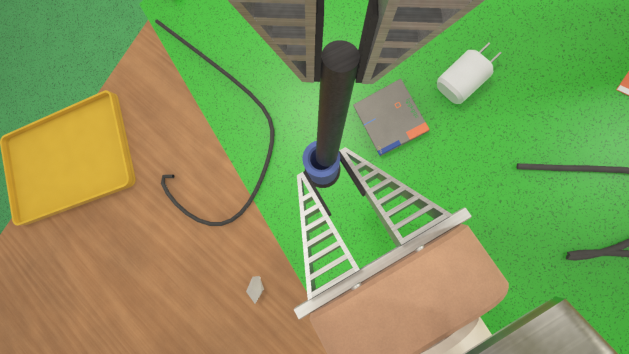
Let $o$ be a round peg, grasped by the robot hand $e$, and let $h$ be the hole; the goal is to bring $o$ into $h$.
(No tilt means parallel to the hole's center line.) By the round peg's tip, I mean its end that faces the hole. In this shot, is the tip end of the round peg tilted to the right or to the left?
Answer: It's tilted to the left.

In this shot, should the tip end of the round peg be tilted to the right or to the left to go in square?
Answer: It should be tilted to the right.

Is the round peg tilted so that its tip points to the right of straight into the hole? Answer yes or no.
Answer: no

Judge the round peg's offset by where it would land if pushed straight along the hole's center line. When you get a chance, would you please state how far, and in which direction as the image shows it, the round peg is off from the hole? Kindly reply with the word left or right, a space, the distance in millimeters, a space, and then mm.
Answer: right 2.7 mm

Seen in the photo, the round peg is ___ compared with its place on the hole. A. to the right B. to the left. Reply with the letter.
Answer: A

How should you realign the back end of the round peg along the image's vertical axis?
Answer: Tilt it down
